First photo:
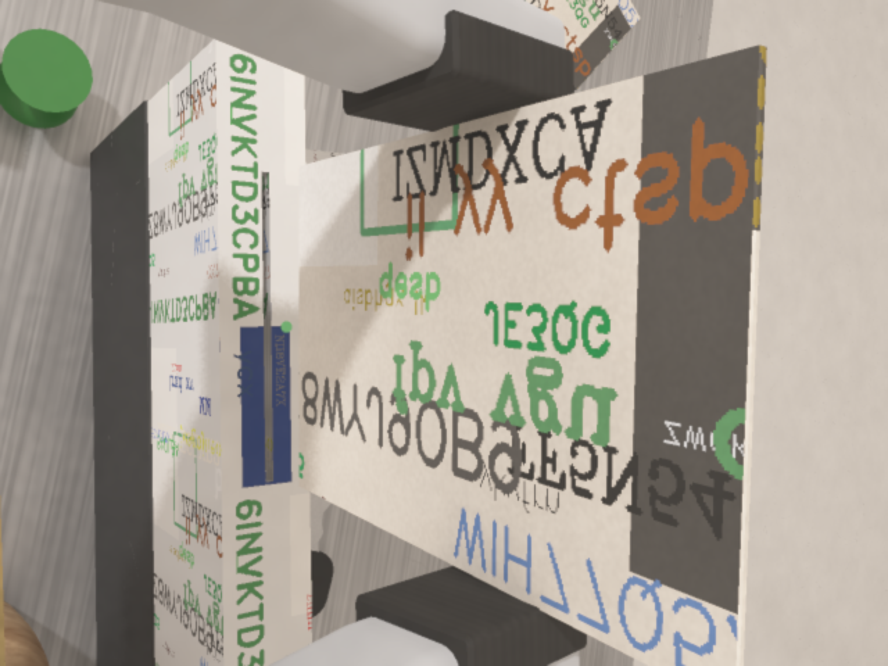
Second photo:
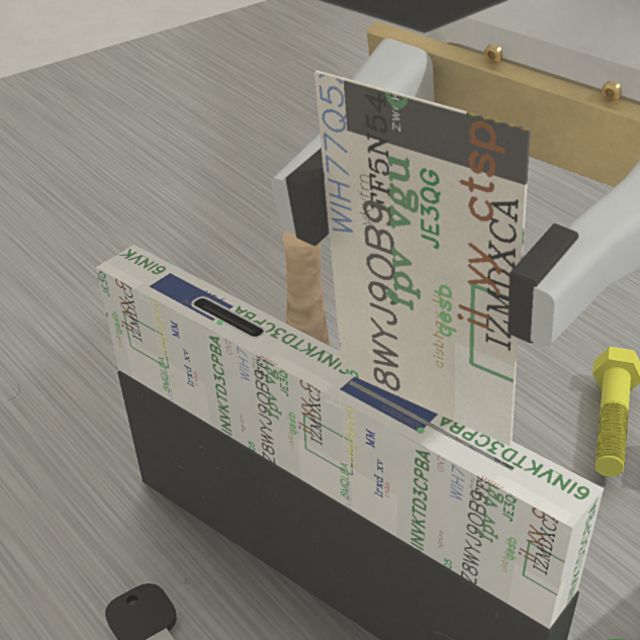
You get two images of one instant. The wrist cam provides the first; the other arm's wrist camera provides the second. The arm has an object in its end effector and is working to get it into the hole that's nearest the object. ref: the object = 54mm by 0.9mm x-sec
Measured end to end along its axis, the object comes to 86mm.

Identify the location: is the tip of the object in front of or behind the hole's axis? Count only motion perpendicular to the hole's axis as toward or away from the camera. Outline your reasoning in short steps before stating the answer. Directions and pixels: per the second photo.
The second photo: tip at (423, 406), hole at (428, 423)
The first photo: tip at (301, 328), hole at (267, 326)
Let g be the gap along the axis, d the offset away from the second photo's camera, and s the offset to the right in the second photo
s ≈ -1.7 mm
In the second photo it looks 4.5 mm out along the axis: 0.71 g + 0.71 d = 4.5
In the first photo it looks 5.5 mm out along the axis: 0.38 g - 0.79 d - 0.48 s = 5.5
Solving: g = 8.3 mm, d = -1.9 mm
So: in front

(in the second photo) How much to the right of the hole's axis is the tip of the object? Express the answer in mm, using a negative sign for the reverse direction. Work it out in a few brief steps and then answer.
Tip at (423, 406), hole at (428, 423)
Gap along the axis ≈ 8.4 mm
Pushed straight in, it lands at (421, 428)
Its miss has a component of 6.2 px to the left
Scale that way ≈ 3.68 px/mm
Offset = 6.2 / 3.68 = 1.7 mm
So: -1.7

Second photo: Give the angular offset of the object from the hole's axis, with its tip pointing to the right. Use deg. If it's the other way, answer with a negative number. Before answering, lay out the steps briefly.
Tip at (423, 406)
50 mm back along its center line: (419, 245)
If it were straight, that would be at (432, 250)
The difference has a component of 13.1 px to the left
At about 4.32 px/mm, that's 13.1 / 4.32 = 3.0 mm
Its back end leans asin(3.0 / 50) = 3° that way, so its tip points to the right
So: 3

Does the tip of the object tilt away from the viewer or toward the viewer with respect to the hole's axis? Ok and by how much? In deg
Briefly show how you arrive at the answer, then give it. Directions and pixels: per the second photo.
If it were straight, the object would be seen about 46° from end-on
It's seen about 48° from end-on
Its back end leans 48 - 46 = 2° away from the viewer, so its tip points toward the viewer
So: toward, 2°
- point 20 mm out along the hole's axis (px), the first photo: (316, 324)
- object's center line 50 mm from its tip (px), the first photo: (481, 351)
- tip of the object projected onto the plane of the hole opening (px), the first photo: (281, 328)
